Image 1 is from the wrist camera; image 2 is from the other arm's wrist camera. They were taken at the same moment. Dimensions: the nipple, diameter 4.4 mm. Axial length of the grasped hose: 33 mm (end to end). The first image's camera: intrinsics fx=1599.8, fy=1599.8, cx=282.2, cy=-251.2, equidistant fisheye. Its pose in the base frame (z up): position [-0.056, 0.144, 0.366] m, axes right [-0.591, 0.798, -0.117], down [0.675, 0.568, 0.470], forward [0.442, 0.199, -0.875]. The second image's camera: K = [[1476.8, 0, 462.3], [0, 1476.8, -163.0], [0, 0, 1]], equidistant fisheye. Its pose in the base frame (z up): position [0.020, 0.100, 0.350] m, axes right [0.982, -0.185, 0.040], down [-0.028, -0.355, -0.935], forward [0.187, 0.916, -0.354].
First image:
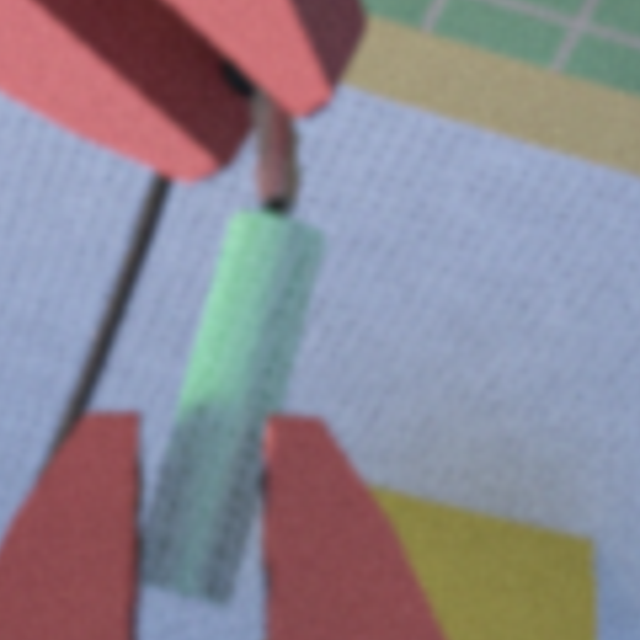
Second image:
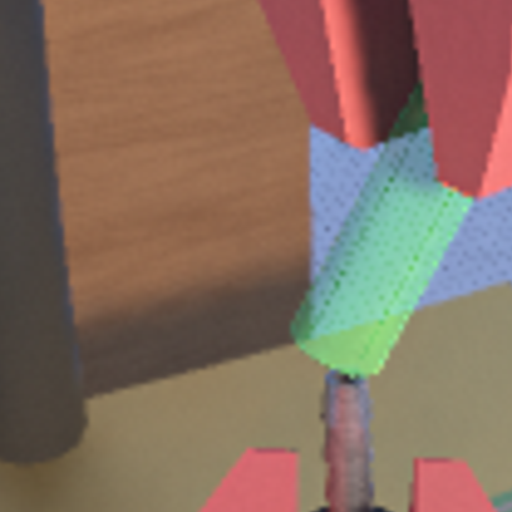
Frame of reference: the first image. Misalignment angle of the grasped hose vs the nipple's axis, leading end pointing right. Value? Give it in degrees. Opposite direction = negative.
+15.6
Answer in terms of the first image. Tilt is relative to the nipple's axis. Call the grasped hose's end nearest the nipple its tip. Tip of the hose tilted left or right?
Right
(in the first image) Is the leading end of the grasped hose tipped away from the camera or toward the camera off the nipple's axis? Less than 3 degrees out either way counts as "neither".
Toward
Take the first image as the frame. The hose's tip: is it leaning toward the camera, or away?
toward
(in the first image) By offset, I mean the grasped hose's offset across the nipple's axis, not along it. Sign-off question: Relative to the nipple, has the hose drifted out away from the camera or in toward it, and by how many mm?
In toward the camera, 1.1 mm
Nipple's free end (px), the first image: [278, 206]
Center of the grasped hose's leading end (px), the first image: [280, 226]
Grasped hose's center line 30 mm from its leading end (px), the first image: [188, 562]
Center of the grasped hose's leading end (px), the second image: [334, 349]
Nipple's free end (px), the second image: [345, 376]
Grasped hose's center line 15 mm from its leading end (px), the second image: [414, 198]
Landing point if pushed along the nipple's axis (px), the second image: [335, 381]
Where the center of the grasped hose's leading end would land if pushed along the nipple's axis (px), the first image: [279, 198]
